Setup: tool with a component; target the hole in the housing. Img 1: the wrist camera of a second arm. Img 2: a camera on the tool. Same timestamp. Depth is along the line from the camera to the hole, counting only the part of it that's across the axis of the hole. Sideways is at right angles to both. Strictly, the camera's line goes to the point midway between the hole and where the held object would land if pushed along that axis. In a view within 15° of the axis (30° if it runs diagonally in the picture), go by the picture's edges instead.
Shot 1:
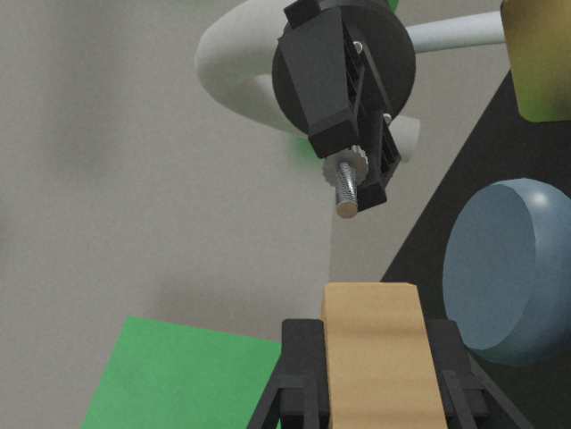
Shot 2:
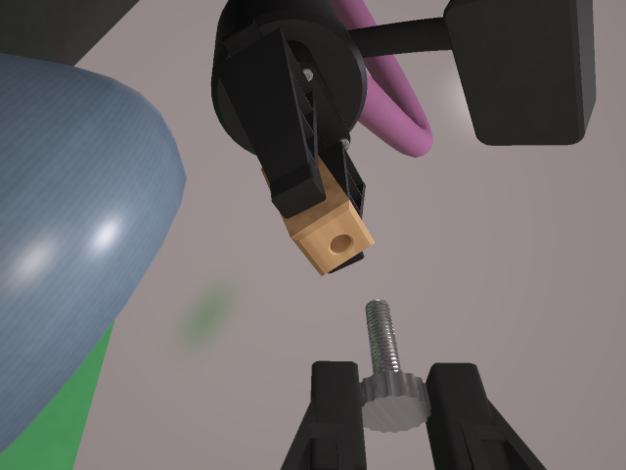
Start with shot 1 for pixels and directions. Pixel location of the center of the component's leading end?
(346, 210)
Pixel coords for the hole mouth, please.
(356, 297)
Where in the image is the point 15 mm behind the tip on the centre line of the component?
(345, 181)
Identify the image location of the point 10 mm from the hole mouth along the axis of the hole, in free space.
(351, 259)
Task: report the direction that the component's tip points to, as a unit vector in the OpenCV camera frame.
[-0.10, 0.58, -0.81]
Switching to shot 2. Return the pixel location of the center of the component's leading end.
(377, 306)
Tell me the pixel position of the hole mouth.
(341, 245)
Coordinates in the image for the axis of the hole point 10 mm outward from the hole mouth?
(354, 267)
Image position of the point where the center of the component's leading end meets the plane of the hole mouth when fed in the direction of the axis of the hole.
(341, 244)
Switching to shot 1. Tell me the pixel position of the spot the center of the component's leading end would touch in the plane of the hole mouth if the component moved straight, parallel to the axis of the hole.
(356, 297)
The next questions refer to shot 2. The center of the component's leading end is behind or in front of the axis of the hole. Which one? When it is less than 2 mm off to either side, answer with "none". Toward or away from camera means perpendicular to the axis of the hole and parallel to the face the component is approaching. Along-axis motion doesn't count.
none
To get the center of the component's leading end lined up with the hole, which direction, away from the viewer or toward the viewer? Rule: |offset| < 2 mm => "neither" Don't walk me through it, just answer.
neither
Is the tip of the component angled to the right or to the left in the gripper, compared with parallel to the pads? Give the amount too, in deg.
Left, 0.1 degrees
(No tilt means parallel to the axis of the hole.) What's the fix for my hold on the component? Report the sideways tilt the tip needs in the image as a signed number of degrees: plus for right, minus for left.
-16.6°
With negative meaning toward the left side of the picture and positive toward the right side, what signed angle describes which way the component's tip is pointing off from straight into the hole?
+16.6°
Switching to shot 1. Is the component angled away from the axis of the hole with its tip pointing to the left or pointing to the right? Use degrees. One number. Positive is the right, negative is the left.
-2.2
